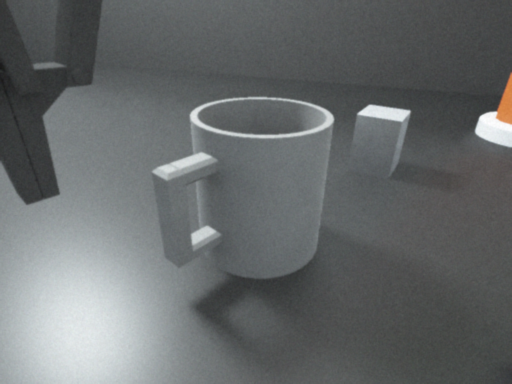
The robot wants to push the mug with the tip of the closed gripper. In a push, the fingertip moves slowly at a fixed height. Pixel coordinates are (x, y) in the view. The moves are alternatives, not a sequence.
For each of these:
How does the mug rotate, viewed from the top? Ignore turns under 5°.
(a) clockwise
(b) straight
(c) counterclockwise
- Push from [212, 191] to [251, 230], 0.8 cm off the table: b
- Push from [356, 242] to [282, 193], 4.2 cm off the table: c
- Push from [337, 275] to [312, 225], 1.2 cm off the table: c
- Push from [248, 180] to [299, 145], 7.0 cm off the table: c
